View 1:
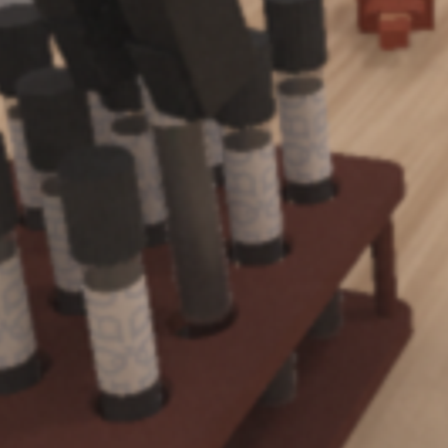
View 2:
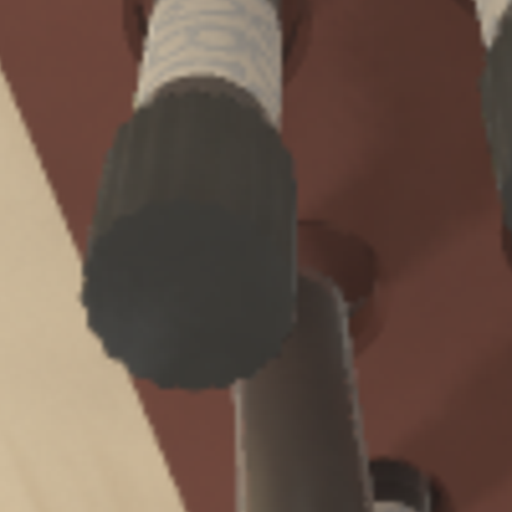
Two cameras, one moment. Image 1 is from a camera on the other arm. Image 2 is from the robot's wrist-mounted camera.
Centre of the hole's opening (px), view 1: (199, 315)
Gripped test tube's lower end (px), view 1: (207, 310)
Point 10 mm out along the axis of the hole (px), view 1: (193, 266)
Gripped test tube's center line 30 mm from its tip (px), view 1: (181, 153)
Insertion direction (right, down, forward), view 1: [0.05, 0.91, 0.41]
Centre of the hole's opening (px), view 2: (307, 297)
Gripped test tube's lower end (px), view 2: (287, 309)
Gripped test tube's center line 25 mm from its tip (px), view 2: (304, 485)
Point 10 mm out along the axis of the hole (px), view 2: (308, 360)
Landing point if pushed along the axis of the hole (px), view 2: (288, 301)
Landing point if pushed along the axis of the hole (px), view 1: (207, 317)
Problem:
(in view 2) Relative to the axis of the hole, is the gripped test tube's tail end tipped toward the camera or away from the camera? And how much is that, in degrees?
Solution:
Away, 0.2 degrees
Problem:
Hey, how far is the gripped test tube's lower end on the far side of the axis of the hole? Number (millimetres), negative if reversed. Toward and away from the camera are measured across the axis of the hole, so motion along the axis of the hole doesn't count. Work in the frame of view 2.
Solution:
0.3
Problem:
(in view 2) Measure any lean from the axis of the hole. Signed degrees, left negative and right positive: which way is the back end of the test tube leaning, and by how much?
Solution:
+2.8°
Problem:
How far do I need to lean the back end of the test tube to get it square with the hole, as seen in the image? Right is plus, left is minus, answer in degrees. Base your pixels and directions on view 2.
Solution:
-2.8°
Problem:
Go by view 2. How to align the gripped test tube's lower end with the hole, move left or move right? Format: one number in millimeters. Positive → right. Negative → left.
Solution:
1.6
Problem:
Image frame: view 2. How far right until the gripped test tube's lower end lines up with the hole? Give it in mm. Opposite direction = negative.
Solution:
1.6
